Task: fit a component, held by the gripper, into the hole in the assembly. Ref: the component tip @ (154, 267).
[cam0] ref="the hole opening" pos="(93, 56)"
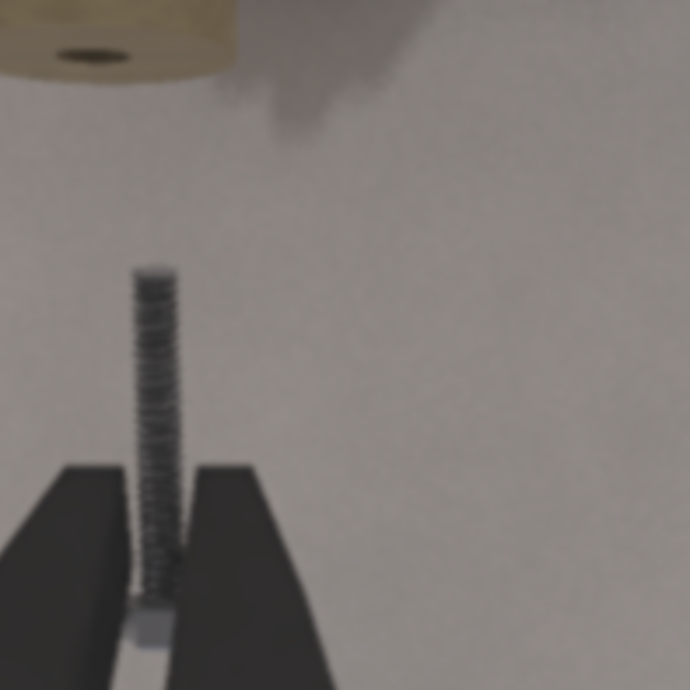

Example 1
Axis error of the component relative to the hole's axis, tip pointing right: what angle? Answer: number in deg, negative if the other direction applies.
-2
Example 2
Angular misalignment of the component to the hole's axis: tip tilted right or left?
Left
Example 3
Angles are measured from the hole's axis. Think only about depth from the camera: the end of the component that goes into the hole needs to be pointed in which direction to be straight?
Away from the camera
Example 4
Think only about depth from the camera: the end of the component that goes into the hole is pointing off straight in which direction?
Toward the camera
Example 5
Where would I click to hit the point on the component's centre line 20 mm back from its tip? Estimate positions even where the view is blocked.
(163, 603)
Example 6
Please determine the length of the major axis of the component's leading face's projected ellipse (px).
52 px
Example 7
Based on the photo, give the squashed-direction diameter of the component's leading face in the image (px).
7 px
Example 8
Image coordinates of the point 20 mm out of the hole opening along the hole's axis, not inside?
(90, 401)
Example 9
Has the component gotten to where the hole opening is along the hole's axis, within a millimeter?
No
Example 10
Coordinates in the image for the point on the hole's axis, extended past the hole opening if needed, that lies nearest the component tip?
(91, 267)
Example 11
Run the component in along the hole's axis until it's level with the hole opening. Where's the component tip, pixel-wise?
(155, 56)
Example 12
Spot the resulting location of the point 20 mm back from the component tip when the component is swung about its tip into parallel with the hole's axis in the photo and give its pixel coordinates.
(152, 616)
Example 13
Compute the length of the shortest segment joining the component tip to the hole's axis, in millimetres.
3.6 mm
